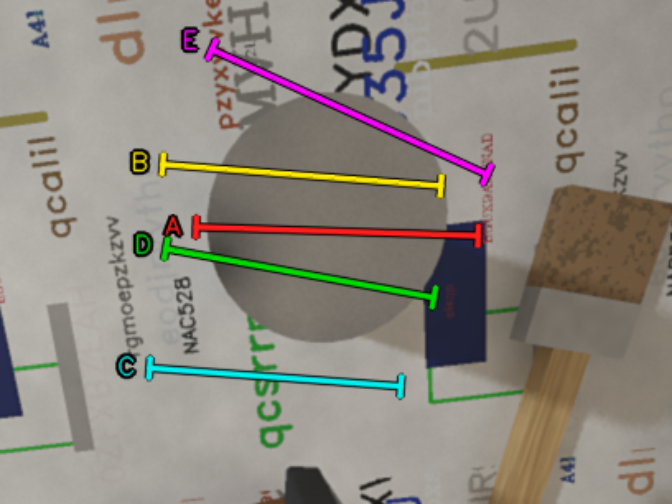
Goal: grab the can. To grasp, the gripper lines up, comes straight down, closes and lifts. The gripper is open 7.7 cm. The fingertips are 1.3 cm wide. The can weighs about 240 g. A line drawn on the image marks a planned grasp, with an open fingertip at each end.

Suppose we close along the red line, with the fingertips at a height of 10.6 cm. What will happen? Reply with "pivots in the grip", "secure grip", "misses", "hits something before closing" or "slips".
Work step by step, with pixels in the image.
Open fingertips: (196, 227) and (478, 235)
Way in: clear.
The fingers overlap it by 2.8 cm from their tips.
Width at the pads: 5.4 cm
Once gripped, the pads press on it about 5° from head-on.
Weight: about 240 g
Center of mass: (285, 237), 0.1 cm horizontally from the middle of where it's gripped
The pads can hold that.
Answer: secure grip
